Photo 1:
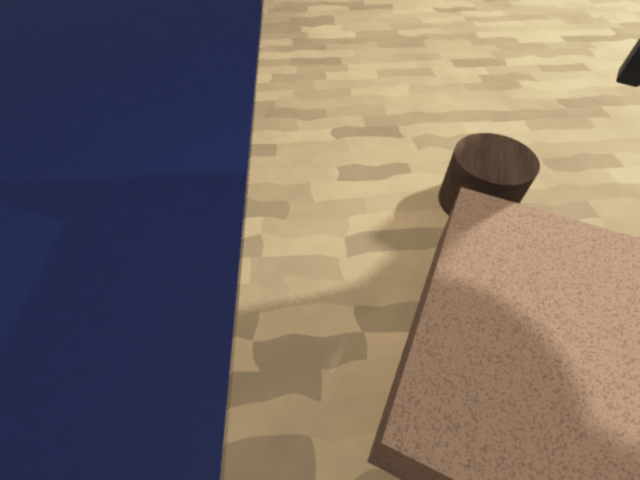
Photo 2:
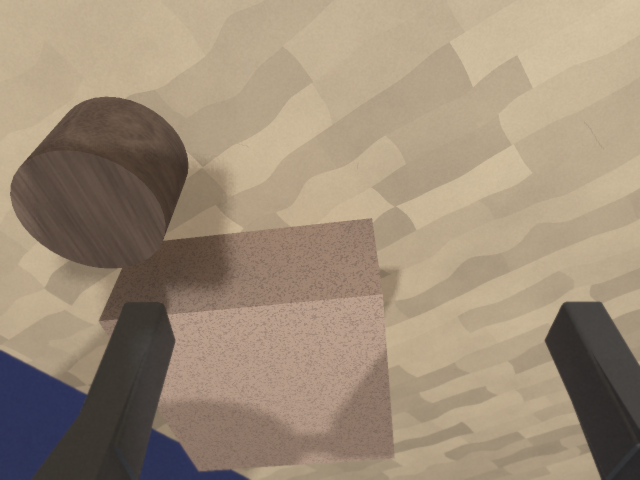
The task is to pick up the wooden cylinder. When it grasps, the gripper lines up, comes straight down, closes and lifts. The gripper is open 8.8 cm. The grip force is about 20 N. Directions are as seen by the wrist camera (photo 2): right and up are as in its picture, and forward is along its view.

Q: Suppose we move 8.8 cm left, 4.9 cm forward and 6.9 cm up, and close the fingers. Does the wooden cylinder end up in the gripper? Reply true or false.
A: false

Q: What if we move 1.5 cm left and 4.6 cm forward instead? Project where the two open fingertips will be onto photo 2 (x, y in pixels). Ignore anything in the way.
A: (168, 298) and (437, 297)
